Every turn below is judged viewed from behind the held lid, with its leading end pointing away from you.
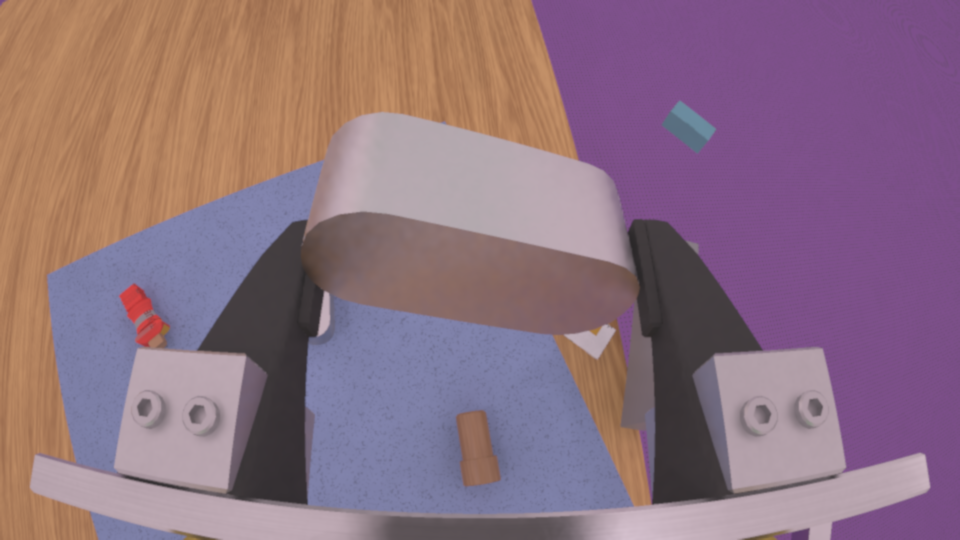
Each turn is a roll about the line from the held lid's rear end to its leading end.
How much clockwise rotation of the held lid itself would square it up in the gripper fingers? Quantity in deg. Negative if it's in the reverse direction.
-19.5
